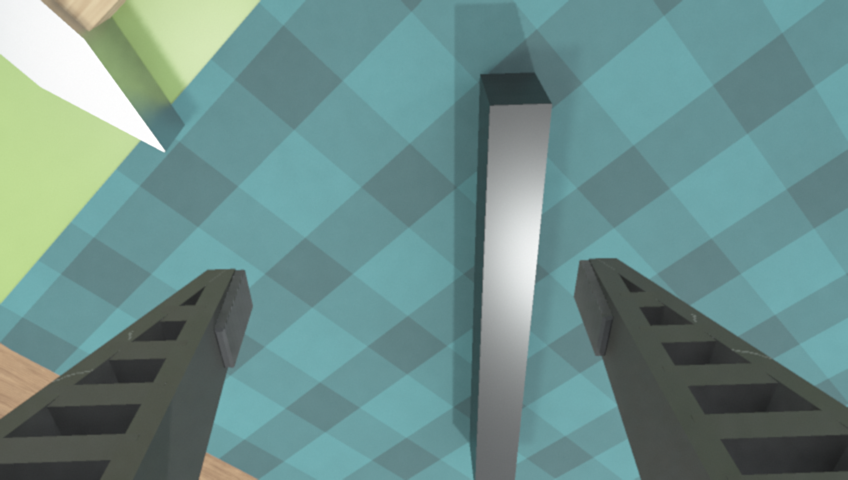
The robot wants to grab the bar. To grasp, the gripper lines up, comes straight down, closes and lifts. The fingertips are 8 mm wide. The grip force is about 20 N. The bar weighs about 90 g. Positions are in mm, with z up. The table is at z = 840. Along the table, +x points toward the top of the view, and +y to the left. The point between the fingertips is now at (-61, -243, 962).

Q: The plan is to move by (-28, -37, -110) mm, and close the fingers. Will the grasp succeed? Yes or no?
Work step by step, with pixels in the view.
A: Open fingertips: (441, 144) and (595, 140)
Their height above the table: 12 mm
Way in: clear.
The fingers overlap it by 16 mm from their tips.
Width at the pads: 17 mm
Once gripped, the pads press on it head-on.
Weight: about 90 g
Center of mass: (499, 319), 76 mm horizontally from the middle of where it's gripped
The pads can hold that.
Answer: Yes

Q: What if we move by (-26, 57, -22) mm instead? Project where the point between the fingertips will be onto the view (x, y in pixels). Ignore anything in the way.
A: (141, 320)

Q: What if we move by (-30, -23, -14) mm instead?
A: (526, 352)

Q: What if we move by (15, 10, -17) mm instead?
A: (352, 149)

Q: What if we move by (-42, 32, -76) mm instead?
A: (304, 240)
